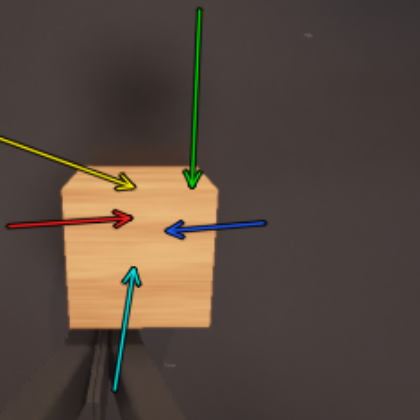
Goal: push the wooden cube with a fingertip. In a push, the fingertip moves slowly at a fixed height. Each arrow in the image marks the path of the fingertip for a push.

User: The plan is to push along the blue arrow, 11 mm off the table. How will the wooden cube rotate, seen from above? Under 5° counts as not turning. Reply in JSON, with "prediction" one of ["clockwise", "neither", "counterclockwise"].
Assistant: {"prediction": "neither"}

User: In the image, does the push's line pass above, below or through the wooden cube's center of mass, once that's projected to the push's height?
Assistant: Through it

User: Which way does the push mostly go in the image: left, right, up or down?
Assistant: left

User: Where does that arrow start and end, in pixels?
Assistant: From (264, 223) to (167, 231)
